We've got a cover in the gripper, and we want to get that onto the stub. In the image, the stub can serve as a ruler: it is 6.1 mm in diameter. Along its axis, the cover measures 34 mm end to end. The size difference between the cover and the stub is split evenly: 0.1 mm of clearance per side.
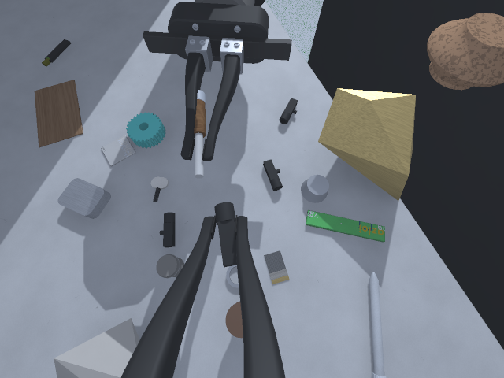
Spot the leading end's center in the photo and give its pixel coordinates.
(223, 205)
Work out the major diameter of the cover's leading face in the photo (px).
19 px
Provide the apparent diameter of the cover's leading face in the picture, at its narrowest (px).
6 px
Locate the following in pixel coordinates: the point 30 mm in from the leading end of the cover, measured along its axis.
(231, 257)
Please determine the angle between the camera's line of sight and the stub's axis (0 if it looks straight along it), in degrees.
63.8 deg
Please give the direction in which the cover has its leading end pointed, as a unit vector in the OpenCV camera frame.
[-0.18, -0.90, 0.39]
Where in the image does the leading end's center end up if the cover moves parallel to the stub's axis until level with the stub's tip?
(222, 169)
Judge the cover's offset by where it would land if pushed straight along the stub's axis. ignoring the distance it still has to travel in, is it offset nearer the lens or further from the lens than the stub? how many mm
nearer the lens, 9.4 mm
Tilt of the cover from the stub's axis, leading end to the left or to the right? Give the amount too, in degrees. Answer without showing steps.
Left, 5.2 deg
